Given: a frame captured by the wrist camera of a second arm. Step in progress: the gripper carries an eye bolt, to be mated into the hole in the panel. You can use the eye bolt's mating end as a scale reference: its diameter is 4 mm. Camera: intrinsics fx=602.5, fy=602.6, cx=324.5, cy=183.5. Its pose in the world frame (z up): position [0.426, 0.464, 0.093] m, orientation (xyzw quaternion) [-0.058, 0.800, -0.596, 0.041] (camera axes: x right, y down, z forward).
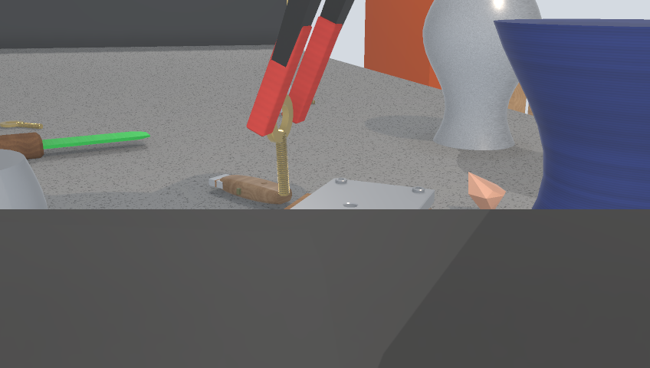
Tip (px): [284, 193]
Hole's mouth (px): [350, 205]
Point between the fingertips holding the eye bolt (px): [276, 124]
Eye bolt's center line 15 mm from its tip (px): [282, 155]
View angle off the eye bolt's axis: 62 degrees
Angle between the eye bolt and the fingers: 23 degrees
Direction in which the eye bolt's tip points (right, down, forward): [0.02, 0.89, 0.46]
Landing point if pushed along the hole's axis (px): [284, 211]
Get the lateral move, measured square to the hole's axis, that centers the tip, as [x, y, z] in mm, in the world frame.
[-22.9, -11.0, 0.0]
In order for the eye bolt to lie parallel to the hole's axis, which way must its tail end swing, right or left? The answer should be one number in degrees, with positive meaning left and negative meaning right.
-2
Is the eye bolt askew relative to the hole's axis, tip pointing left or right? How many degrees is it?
2 degrees right
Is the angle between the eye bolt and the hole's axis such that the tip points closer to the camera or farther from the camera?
Farther
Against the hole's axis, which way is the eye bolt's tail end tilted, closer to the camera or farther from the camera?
Closer
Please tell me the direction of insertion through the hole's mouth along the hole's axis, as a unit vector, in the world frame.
[0.00, 0.00, -1.00]
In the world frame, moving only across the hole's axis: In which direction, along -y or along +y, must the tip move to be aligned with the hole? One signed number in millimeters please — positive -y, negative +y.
+11.0
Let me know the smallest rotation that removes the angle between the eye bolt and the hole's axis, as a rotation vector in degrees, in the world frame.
[11, 0, 0]
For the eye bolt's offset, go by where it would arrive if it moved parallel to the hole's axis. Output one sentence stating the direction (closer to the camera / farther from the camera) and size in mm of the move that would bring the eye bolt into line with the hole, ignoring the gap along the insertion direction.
Move it 7.3 mm farther from the camera.
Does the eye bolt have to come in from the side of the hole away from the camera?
No
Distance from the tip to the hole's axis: 25.4 mm
